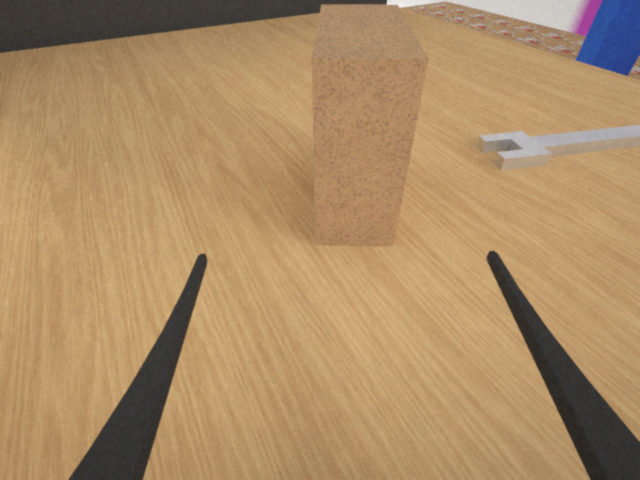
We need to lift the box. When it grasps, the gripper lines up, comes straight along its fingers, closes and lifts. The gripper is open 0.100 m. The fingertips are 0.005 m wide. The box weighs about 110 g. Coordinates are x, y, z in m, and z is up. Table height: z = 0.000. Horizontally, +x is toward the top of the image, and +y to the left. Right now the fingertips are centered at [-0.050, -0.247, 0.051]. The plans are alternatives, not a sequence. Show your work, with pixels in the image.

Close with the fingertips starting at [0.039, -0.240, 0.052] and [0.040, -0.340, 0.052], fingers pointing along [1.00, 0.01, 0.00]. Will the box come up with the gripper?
Open fingertips: [325, 133] and [511, 131]
Their height above the table: 0.052 m
Way in: a finger hits the box at [326, 161].
Answer: No.

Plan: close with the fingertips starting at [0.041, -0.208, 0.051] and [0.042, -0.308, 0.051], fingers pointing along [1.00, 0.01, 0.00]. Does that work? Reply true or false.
Open fingertips: [265, 134] and [449, 133]
Their height above the table: 0.051 m
Way in: clear.
The fingers overlap it by 0.036 m from their tips.
Width at the pads: 0.045 m
Once gripped, the pads press on it head-on.
Weight: about 110 g
Center of mass: [356, 124]
The pads can hold that.
Answer: true

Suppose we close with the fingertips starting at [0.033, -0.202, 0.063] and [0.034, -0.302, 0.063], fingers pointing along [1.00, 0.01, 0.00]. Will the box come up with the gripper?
Open fingertips: [249, 119] and [449, 117]
Their height above the table: 0.063 m
Way in: clear.
The fingers overlap it by 0.028 m from their tips.
Width at the pads: 0.046 m
Once gripped, the pads press on it head-on.
Weight: about 110 g
Center of mass: [356, 124]
The pads can hold that.
Answer: Yes

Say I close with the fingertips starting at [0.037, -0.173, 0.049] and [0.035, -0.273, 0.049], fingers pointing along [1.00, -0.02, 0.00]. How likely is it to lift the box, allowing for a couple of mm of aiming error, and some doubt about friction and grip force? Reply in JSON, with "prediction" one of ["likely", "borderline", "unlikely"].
Open fingertips: [200, 140] and [387, 141]
Their height above the table: 0.049 m
Way in: a finger hits the box at [397, 174].
Answer: {"prediction": "unlikely"}

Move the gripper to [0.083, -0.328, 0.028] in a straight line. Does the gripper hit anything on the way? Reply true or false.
Path of the gripper's tip: [347, 255] to [455, 135]
Height above the table: 0.051 m to 0.028 m
After 0.073 m, a finger hits the box at [314, 190].
Answer: true
